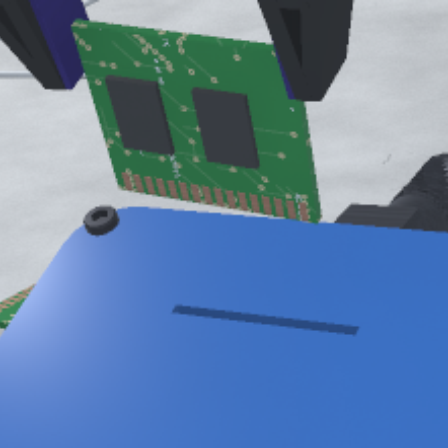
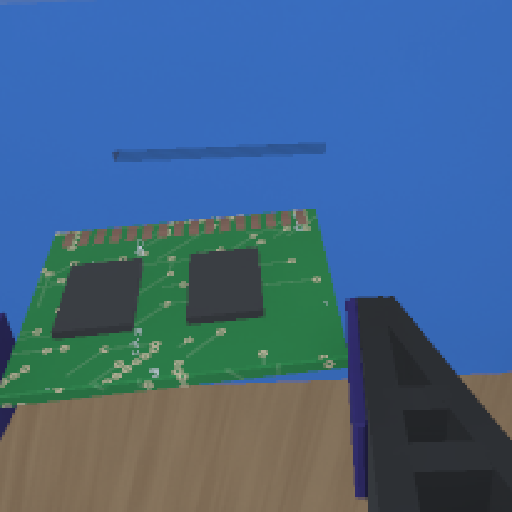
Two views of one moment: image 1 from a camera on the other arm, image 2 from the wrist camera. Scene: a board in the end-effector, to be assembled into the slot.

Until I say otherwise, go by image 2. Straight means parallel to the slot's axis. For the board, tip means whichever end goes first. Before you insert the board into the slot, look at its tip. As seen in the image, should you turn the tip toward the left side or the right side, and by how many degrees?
The right side, 5.9 degrees

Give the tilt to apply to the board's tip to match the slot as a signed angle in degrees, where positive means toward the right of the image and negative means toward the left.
+5.9°

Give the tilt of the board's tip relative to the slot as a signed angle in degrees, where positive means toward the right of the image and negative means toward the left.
-5.9°

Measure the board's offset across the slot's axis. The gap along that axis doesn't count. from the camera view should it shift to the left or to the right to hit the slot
to the right

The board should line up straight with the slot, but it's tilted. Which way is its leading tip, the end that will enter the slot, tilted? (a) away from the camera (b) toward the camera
a

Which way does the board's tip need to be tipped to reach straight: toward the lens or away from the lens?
Toward the lens, by 2.2°.
